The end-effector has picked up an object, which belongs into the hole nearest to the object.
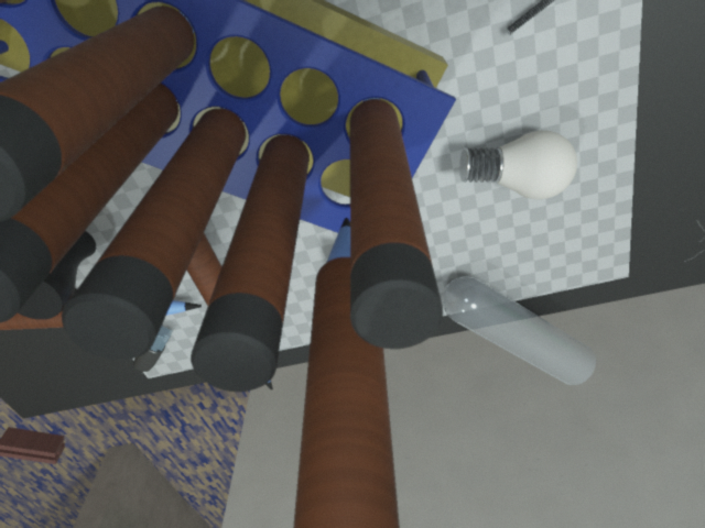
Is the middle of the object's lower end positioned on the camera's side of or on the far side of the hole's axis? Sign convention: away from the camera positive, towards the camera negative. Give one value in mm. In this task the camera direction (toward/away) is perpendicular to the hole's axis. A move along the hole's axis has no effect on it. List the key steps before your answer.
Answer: Leading end at (346, 219), hole at (346, 185)
Gap along the axis ≈ 25.2 mm
Pushed straight in, it lands at (346, 187)
Its miss has a component of 2.6 px away from the camera
Scale that way ≈ 2.22 px/mm
Offset = 2.6 / 2.22 = 1.2 mm
Answer: 1.2
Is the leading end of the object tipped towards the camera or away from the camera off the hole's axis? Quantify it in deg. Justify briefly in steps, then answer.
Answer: If it were straight, the object would be seen about 31° from end-on
It's seen about 29° from end-on
Its tail end leans 31 - 29 = 2° towards the camera, so its leading end points away from the camera
Answer: 2° away
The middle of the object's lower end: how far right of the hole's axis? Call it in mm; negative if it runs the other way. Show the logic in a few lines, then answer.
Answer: Leading end at (346, 219), hole at (346, 185)
Gap along the axis ≈ 25.2 mm
Pushed straight in, it lands at (346, 187)
Its miss has a component of 0.1 px left
Scale that way ≈ 2.47 px/mm
Offset = 0.1 / 2.47 = 0.0 mm
Answer: 0.0
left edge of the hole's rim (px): (320, 184)
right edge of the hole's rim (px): (373, 185)
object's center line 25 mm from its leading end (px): (346, 257)
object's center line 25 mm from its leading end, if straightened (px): (346, 259)
